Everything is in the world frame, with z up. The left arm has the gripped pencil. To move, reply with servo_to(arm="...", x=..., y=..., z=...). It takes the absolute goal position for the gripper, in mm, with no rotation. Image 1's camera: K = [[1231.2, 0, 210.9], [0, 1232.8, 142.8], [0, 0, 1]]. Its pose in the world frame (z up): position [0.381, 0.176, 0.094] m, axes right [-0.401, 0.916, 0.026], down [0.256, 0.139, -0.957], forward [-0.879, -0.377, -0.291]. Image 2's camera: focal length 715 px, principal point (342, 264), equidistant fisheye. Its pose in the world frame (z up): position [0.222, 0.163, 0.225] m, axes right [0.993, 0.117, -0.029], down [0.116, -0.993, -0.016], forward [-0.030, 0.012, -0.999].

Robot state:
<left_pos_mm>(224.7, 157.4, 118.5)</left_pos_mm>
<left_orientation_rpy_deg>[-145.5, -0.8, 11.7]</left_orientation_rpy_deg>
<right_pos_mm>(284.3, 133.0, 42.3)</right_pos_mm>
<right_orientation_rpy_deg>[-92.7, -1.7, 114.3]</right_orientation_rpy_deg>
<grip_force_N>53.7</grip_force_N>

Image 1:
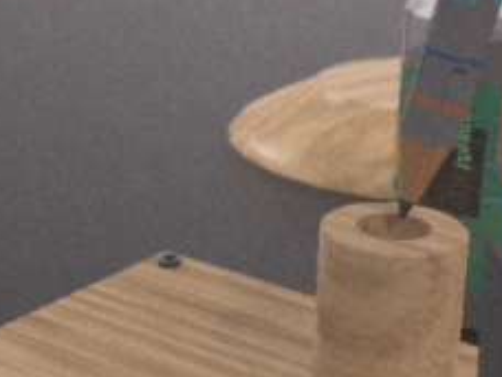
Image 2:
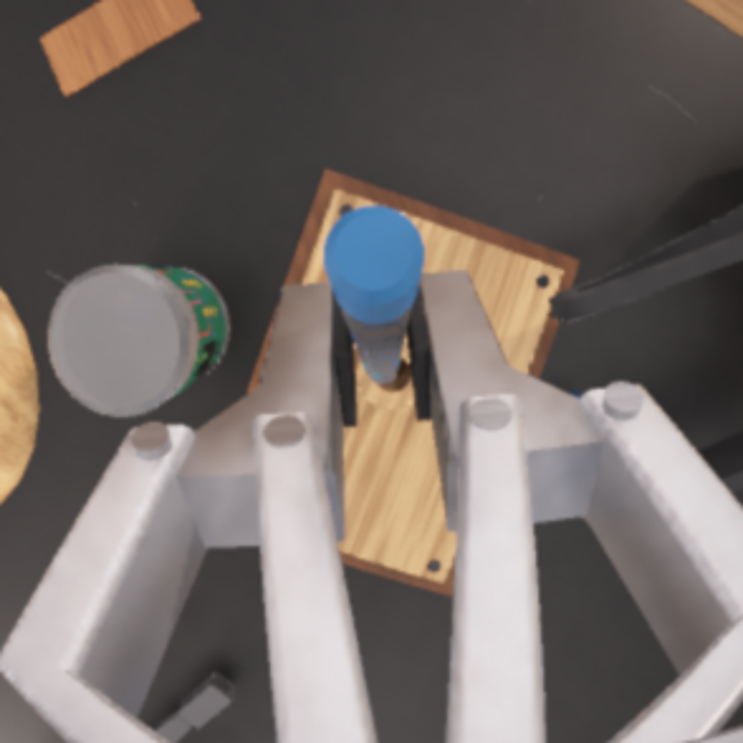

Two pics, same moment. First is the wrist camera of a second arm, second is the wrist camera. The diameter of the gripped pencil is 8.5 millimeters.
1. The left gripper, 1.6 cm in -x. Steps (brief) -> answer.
Now at (224.7, 157.4, 118.5)
Move by (-16.0, 0.0, 0.0)
x: 224.7 - 16.0 = 208.7
y: 157.4 + 0.0 = 157.4
z: 118.5 + 0.0 = 118.5
=> servo_to(arm="left", x=208.7, y=157.4, z=118.5)

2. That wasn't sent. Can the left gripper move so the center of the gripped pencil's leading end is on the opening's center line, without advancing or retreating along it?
servo_to(arm="left", x=227.5, y=157.2, z=118.5)
